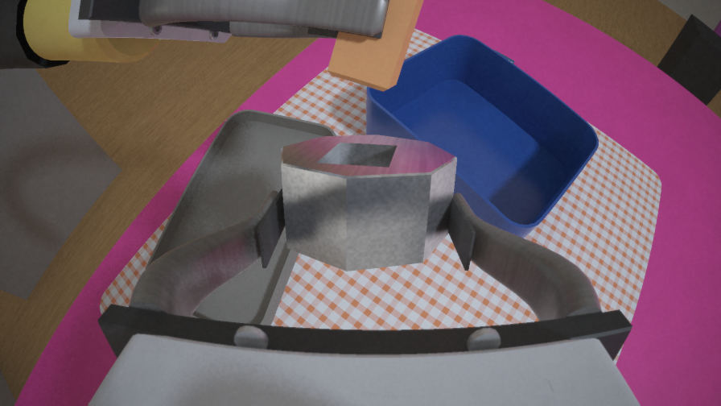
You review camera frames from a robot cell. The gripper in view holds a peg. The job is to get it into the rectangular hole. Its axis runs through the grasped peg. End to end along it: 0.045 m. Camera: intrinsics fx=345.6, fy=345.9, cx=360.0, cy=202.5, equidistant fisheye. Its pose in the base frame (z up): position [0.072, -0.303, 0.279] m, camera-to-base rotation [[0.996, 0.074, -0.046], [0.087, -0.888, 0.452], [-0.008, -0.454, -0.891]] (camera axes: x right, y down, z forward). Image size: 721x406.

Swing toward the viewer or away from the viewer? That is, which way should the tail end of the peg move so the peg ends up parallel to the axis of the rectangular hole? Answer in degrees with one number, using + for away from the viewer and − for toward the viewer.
4
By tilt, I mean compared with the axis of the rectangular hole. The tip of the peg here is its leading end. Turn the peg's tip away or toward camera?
toward
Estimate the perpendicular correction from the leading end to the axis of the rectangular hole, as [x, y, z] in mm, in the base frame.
[-0.4, -3.3, 2.8]
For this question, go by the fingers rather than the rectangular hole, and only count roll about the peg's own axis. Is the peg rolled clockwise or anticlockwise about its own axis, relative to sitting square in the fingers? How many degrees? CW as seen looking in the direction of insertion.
0 degrees
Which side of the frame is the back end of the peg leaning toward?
Right
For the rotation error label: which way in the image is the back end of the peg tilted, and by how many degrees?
Right, 16°
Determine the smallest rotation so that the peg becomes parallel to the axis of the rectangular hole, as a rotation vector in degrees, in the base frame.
[-3, -12, 10]
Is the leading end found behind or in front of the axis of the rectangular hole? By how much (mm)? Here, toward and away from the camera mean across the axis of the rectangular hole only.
4.3 mm behind
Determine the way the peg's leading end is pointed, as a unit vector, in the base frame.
[-0.24, -0.60, -0.76]
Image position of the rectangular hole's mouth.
(361, 153)
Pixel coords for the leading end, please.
(364, 81)
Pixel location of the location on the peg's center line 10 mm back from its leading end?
(374, 49)
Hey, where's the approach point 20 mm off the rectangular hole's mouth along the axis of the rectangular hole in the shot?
(362, 85)
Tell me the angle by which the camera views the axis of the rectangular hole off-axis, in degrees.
77
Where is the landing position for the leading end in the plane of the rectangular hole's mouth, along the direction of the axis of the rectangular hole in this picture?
(363, 149)
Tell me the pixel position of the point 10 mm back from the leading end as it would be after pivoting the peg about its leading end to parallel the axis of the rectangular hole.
(364, 48)
